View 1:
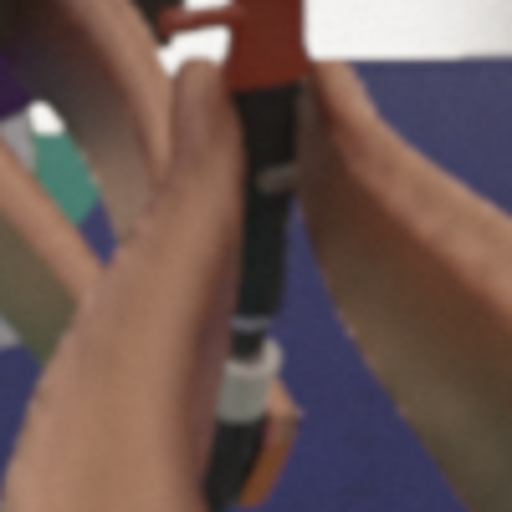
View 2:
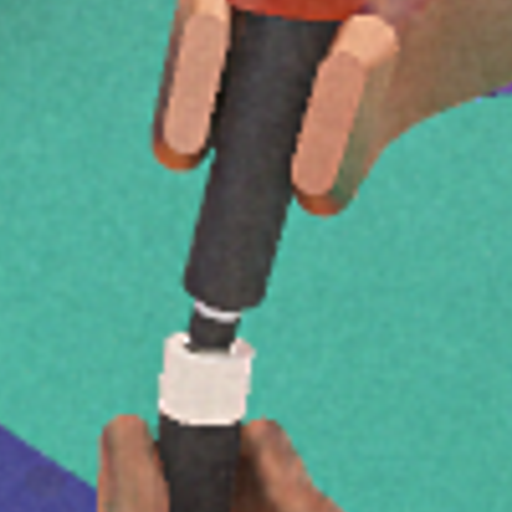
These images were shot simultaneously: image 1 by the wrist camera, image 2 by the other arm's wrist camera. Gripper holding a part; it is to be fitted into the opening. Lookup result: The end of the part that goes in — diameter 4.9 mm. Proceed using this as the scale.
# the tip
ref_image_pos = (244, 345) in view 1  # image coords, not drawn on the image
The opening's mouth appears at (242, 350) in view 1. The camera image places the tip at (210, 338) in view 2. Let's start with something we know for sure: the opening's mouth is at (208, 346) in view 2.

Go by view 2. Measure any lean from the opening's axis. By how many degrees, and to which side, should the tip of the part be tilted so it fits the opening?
6.9° to the right
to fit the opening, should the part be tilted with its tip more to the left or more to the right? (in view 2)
right
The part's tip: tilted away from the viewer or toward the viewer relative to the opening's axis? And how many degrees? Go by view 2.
10.0° away
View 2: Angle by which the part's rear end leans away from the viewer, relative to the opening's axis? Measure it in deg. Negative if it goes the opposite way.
-10.0
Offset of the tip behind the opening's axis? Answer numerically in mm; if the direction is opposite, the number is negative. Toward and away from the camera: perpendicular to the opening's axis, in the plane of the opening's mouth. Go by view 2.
0.1
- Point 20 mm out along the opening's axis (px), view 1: (286, 210)
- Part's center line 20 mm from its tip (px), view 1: (256, 188)
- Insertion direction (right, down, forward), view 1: [-0.18, 0.85, 0.50]
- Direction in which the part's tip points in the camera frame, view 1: [-0.02, 0.93, 0.38]
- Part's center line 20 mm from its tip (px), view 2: (258, 153)
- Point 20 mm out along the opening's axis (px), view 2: (232, 147)
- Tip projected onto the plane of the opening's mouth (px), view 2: (209, 346)
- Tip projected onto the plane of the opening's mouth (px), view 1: (242, 351)
